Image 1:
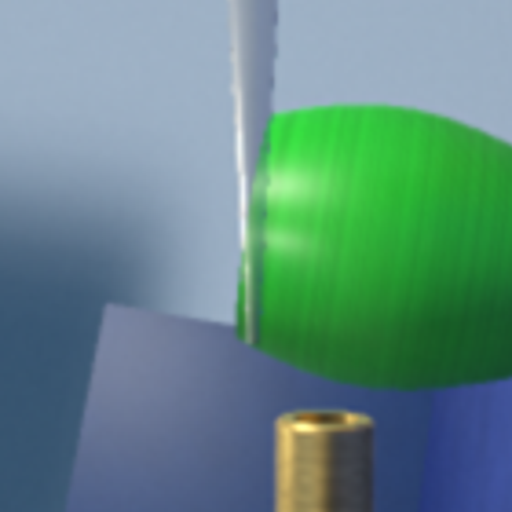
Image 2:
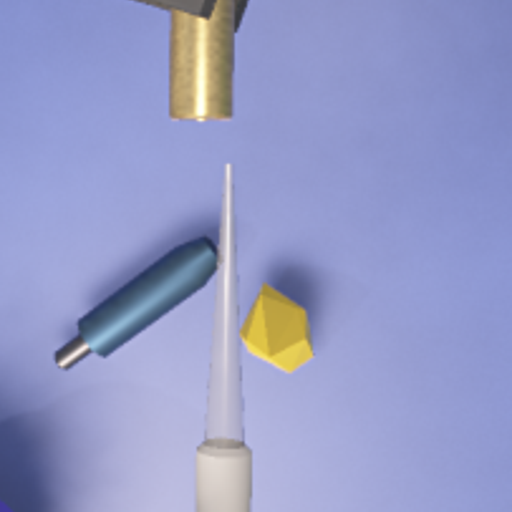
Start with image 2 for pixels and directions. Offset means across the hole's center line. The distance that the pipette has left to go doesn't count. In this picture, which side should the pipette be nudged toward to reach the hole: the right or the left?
It should be nudged toward the left.
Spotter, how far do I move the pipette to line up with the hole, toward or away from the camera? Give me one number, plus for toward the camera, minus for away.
-8.0 mm
